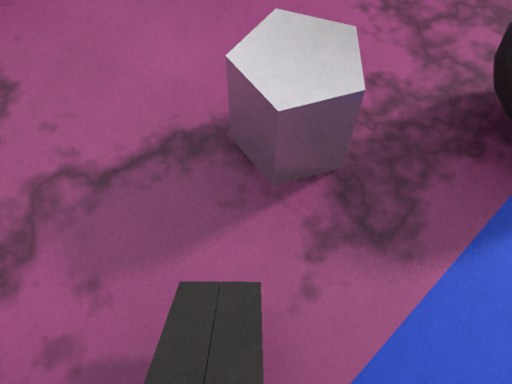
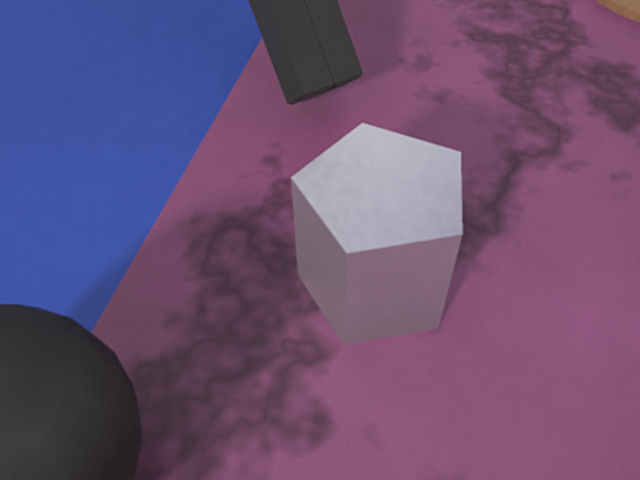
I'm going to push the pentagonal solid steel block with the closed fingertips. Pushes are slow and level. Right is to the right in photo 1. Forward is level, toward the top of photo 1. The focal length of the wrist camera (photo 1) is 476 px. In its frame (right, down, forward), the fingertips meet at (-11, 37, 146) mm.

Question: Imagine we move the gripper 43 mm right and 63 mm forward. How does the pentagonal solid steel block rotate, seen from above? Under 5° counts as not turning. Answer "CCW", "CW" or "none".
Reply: CCW
